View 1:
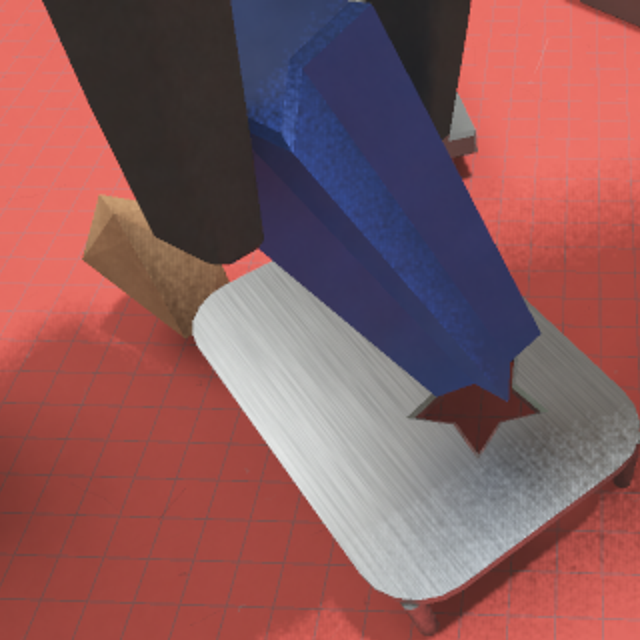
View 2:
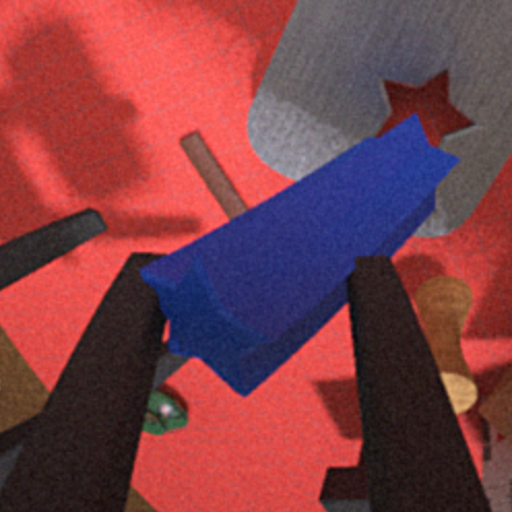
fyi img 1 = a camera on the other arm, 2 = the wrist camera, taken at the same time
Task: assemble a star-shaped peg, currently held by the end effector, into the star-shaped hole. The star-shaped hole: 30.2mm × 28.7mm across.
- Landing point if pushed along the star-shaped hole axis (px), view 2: [414, 131]
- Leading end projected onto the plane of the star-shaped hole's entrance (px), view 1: [488, 407]
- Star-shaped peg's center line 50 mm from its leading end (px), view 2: [299, 254]
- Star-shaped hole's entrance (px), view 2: [421, 118]
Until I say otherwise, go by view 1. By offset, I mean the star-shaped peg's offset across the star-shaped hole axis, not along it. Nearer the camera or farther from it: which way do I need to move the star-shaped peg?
Farther from it.
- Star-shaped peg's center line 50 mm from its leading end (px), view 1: [367, 209]
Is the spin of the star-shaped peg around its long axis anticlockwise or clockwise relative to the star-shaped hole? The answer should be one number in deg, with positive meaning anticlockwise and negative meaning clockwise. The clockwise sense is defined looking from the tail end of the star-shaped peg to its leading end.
23
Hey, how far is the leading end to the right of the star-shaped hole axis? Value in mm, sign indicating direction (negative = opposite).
2.2
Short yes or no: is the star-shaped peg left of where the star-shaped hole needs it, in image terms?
No
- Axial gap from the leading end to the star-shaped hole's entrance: 20.5 mm
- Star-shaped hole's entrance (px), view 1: [477, 395]
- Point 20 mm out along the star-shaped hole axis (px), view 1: [468, 340]
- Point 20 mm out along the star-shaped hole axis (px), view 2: [420, 147]
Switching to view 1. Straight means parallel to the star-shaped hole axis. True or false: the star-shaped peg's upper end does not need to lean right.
false
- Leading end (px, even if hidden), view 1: [480, 351]
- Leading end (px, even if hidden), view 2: [412, 162]
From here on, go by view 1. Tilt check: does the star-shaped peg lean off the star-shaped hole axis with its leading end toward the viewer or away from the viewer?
Away
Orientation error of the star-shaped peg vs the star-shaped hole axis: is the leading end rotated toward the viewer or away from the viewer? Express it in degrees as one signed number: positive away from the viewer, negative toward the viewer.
15
